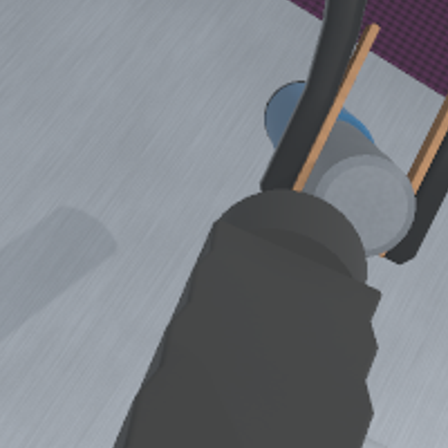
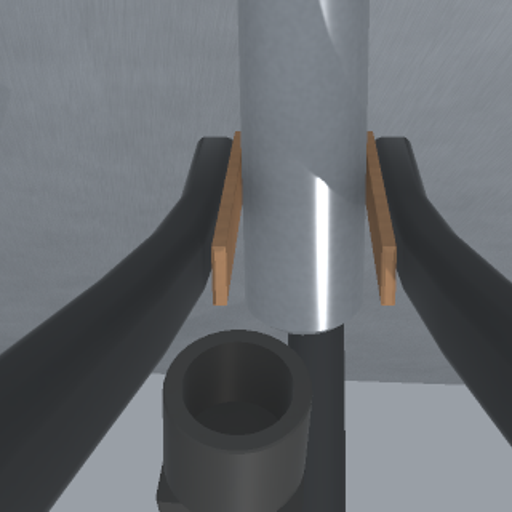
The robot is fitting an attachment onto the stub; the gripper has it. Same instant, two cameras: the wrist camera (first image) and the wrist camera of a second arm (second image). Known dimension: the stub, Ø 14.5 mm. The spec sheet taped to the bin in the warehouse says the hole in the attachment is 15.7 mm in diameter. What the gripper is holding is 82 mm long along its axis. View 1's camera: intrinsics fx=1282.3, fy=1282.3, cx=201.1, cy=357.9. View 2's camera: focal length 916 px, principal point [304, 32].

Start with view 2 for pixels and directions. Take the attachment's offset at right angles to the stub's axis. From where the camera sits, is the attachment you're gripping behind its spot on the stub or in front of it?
Behind

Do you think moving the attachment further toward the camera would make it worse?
No

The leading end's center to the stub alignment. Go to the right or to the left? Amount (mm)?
Right, 9 mm

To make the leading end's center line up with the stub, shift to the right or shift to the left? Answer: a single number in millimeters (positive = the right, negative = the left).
9

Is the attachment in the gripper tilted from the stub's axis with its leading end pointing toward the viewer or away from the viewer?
Toward
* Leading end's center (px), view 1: [283, 268]
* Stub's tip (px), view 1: [365, 208]
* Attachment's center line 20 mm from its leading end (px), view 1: [267, 330]
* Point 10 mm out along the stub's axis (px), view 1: [373, 220]
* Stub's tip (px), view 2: [304, 304]
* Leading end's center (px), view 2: [238, 386]
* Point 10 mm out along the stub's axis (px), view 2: [304, 372]
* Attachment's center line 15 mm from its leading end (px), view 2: [235, 455]
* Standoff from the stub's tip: 20 mm
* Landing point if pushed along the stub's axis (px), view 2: [234, 263]
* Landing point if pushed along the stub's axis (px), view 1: [276, 239]
